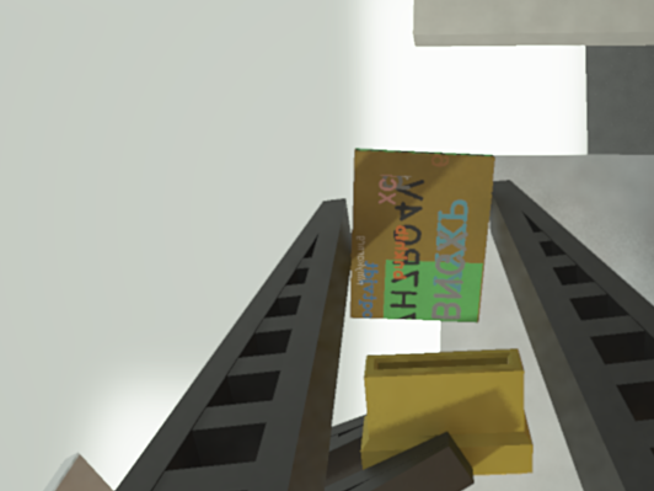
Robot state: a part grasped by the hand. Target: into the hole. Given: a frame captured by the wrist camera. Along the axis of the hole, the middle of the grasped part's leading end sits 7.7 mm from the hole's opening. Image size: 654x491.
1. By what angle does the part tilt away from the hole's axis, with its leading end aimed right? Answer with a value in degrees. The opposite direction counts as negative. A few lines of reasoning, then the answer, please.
Leading end at (414, 318)
30 mm back along its center line: (424, 163)
If it were straight, that would be at (405, 163)
The difference has a component of 18.5 px right
At about 5.84 px/mm, that's 18.5 / 5.84 = 3.2 mm
Its rear end leans asin(3.2 / 30) = 6° that way, so its leading end points left
So: -6
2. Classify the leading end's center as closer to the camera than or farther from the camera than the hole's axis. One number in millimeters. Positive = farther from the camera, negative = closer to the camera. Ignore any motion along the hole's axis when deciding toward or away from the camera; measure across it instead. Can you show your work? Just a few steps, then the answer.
Leading end at (414, 318), hole at (442, 361)
Gap along the axis ≈ 7.7 mm
Pushed straight in, it lands at (416, 353)
Its miss has a component of 8.3 px farther from the camera
Scale that way ≈ 2.92 px/mm
Offset = 8.3 / 2.92 = 2.8 mm
So: 2.8
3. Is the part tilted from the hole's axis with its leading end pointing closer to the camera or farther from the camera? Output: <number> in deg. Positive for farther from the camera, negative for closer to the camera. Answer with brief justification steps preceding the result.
Leading end at (414, 318)
30 mm back along its center line: (424, 163)
If it were straight, that would be at (405, 163)
The difference has a component of 0.3 px farther from the camera
At about 1.64 px/mm, that's 0.3 / 1.64 = 0.2 mm
Its rear end leans asin(0.2 / 30) = 0° that way
So: 0
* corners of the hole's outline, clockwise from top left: (377, 359), (507, 354), (509, 362), (376, 367)
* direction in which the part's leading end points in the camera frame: [-0.05, 0.94, 0.35]
